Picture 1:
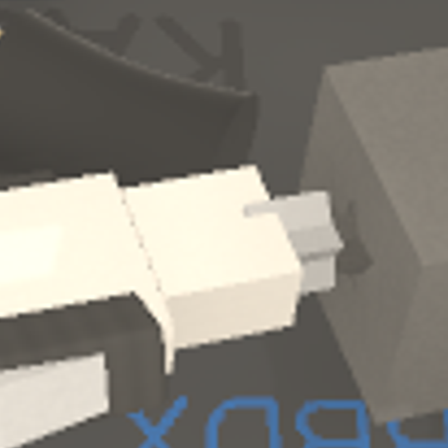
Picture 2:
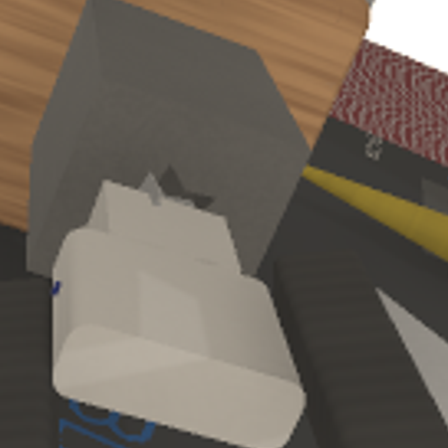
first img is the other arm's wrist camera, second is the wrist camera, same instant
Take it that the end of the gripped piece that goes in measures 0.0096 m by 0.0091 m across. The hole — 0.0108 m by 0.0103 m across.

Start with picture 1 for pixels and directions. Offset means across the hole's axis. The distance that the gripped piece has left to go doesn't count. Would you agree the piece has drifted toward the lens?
No

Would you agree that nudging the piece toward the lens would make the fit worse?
No

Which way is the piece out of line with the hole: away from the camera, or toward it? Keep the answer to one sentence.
It is out of line away from the camera.

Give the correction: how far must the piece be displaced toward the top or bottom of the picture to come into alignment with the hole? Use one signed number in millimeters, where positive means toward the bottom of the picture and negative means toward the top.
+1.7 mm
